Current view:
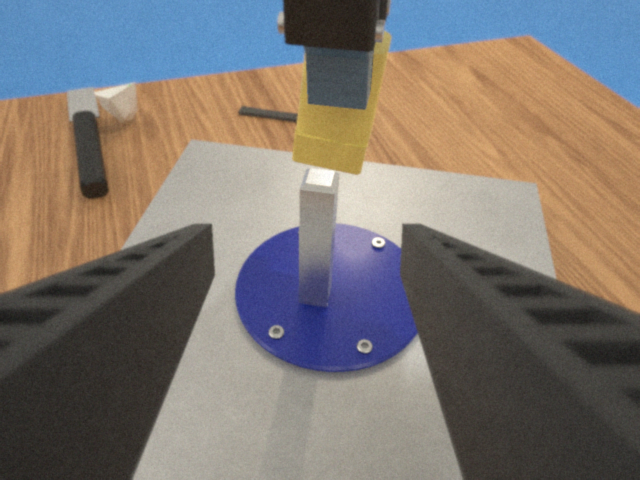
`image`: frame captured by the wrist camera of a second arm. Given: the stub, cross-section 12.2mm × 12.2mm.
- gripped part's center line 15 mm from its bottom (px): (338, 109)
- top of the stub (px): (320, 177)
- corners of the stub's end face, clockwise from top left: (310, 168), (334, 171), (330, 186), (305, 182)
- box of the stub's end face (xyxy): [305, 168, 334, 186]
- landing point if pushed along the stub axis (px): (329, 181)
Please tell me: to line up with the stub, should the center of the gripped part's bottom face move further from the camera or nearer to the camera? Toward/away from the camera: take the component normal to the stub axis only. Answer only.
further
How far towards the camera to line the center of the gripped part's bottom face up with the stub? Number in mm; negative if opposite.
-2.0
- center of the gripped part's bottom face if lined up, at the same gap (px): (321, 147)
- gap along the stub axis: 12.4 mm
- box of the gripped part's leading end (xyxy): [290, 128, 368, 176]
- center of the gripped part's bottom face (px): (331, 151)
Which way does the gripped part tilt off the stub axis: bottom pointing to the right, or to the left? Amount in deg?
left, 5°
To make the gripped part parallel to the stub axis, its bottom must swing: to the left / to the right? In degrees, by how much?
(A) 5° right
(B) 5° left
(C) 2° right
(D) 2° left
A
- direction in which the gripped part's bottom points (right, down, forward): [-0.12, 0.75, 0.66]
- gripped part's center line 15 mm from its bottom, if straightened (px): (333, 110)
